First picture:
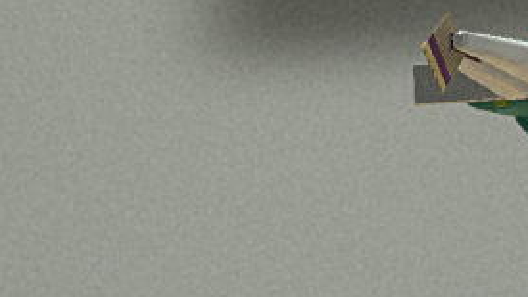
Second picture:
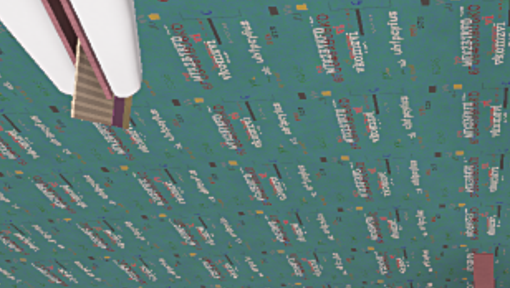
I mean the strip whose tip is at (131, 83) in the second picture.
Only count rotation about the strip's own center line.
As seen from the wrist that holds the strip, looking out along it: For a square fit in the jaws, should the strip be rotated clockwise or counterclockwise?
counterclockwise
